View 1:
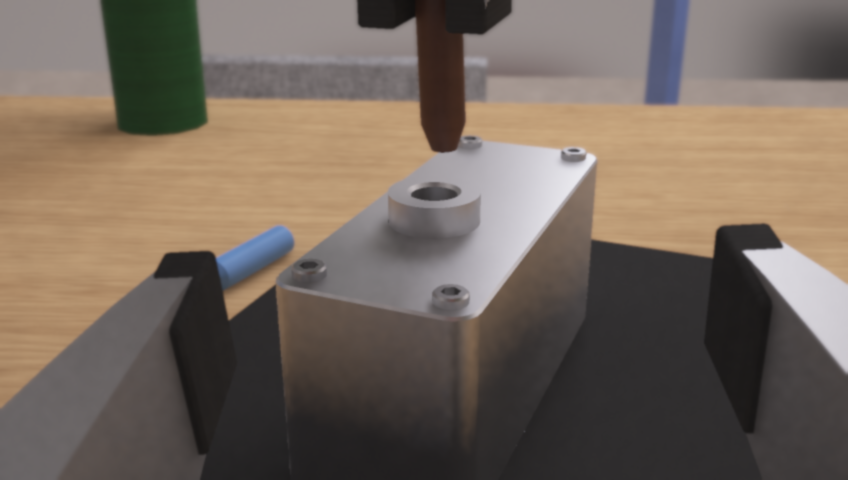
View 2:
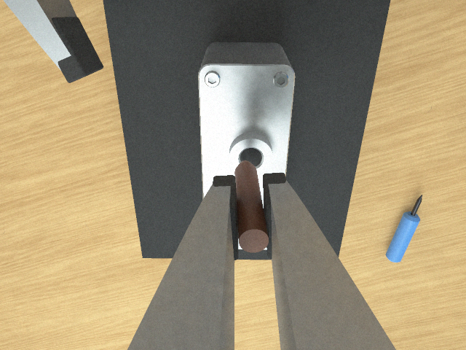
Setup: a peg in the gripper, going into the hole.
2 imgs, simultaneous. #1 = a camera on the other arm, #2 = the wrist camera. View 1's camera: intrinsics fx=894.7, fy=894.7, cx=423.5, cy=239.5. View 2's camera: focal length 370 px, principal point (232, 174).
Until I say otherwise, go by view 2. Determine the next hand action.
Swing the peg's back end 2° left, pivoting on its tip. Move the peg 0.0025 m right and 0.0019 m to the far side. Then push it straight in.
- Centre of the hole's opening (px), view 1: (434, 191)
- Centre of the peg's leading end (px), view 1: (444, 148)
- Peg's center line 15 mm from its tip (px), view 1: (441, 68)
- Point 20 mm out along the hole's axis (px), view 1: (434, 89)
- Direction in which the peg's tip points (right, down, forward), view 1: [0.05, 0.92, 0.40]
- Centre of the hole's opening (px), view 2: (251, 158)
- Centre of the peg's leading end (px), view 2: (245, 166)
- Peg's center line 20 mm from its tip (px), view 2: (248, 194)
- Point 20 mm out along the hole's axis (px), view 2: (252, 184)
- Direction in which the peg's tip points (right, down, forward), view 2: [-0.03, -0.49, 0.87]
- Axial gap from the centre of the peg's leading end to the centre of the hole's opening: 0.0094 m
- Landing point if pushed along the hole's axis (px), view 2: (244, 154)
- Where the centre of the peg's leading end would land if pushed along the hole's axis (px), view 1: (443, 195)
